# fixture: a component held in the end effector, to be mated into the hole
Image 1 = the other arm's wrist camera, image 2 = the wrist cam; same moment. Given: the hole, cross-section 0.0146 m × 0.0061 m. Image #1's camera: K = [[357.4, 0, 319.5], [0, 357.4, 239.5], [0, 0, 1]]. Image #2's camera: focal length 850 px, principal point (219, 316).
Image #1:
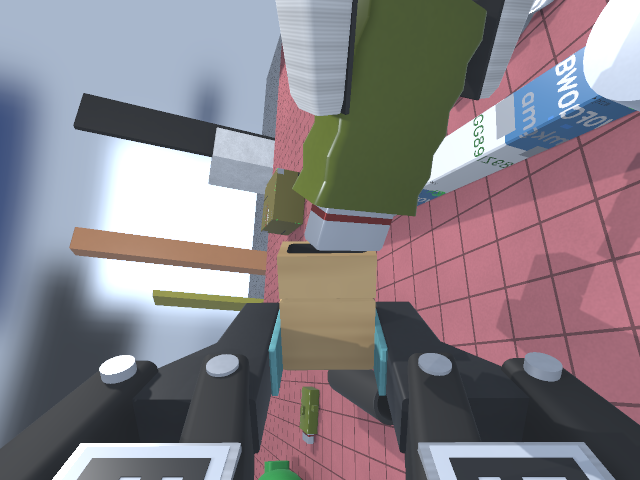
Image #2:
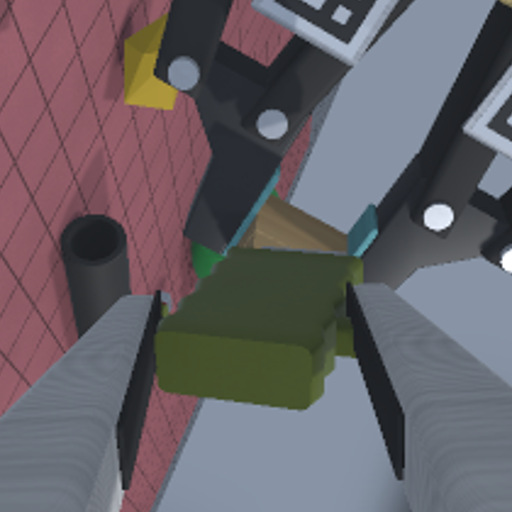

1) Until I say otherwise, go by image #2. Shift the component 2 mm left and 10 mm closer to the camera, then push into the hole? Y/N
No. That move goes the wrong way. Tilt the component's back end 12.4° right and 10.9° farther from the camera, pivoting on its tip. Roll it 32.2° clockwise, as seen from its back end. Shift the component 2 mm left and 10 mm farther from the camera. Then push it straight in.

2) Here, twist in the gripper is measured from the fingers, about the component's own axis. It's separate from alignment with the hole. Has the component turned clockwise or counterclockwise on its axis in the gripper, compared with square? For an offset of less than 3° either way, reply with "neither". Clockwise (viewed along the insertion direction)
neither
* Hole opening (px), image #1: (326, 248)
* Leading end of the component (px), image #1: (343, 244)
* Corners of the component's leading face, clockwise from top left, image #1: (304, 238), (365, 240), (380, 251), (317, 250)
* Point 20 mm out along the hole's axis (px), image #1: (325, 136)
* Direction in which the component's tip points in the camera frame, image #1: [-0.26, 0.90, 0.34]
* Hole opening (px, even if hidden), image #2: (286, 304)
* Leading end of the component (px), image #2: (304, 262)
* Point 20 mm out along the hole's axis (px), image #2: (281, 386)
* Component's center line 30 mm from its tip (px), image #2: (245, 349)
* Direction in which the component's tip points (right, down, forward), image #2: [0.31, -0.39, 0.87]
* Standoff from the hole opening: 4 mm
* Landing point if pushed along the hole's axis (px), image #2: (304, 249)
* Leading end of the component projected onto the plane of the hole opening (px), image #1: (343, 266)

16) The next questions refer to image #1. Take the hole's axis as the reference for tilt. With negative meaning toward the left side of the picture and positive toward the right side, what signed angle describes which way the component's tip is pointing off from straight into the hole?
-16.2°

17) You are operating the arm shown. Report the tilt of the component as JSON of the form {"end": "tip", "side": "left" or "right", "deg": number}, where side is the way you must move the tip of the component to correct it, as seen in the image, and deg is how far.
{"end": "tip", "side": "right", "deg": 16.2}
